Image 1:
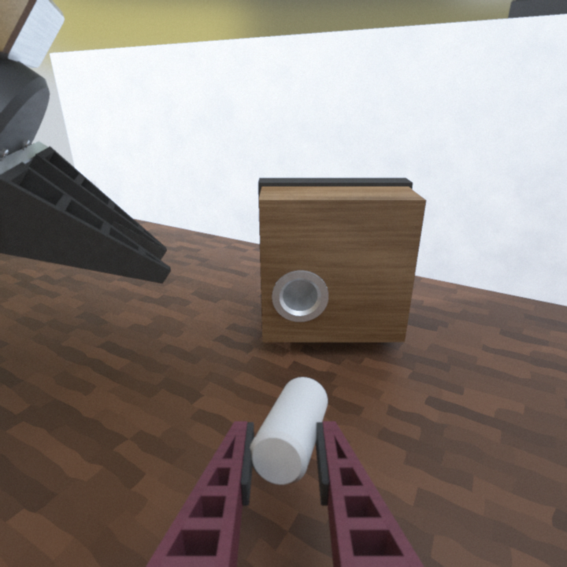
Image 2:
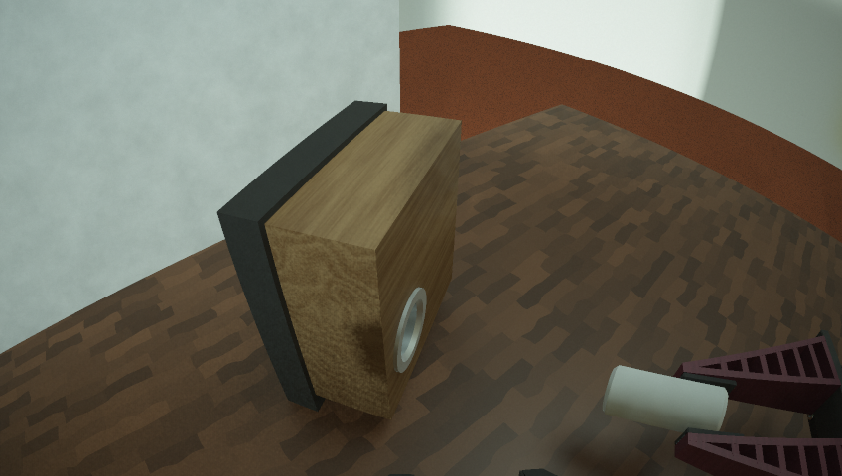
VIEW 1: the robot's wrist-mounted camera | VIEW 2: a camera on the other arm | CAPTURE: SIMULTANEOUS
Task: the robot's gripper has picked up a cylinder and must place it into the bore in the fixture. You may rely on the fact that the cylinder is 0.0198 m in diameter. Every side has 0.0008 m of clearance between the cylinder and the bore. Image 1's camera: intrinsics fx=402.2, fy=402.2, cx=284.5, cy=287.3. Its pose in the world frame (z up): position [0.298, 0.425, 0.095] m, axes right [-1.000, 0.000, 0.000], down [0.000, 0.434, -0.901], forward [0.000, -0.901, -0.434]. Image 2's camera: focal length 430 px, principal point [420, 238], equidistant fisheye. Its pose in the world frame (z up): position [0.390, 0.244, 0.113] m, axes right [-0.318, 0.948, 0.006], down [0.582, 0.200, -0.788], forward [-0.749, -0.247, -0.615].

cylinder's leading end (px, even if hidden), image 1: [305, 397]
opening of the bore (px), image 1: [300, 297]
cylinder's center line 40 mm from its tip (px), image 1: [281, 449]
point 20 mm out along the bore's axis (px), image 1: [301, 313]
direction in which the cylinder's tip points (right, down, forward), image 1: [0.25, -0.18, 0.95]
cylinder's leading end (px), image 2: [608, 388]
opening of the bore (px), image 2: [412, 330]
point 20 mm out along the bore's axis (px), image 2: [462, 343]
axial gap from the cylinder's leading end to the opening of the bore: 80.0 mm
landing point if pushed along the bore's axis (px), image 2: [412, 343]
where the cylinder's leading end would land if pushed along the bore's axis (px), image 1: [299, 308]

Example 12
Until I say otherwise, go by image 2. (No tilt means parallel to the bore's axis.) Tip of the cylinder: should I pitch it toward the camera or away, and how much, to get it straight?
Toward, 20°

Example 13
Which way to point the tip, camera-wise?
Toward the camera.

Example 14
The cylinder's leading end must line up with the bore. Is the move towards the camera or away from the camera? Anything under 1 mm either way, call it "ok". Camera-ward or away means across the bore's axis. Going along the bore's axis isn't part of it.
towards

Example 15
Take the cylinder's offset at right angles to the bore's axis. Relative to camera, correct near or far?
Near

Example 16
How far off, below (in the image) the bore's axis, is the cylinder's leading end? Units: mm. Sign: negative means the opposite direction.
5.0

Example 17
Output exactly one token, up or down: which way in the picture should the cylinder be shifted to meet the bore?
up

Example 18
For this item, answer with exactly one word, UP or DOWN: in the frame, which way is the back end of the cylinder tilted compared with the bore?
DOWN

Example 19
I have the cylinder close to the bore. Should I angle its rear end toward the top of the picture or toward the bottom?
Top

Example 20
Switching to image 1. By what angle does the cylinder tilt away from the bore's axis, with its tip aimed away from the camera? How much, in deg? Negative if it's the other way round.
16

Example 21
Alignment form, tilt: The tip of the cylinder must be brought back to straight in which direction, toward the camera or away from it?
The tip must be brought back 16° toward the camera.
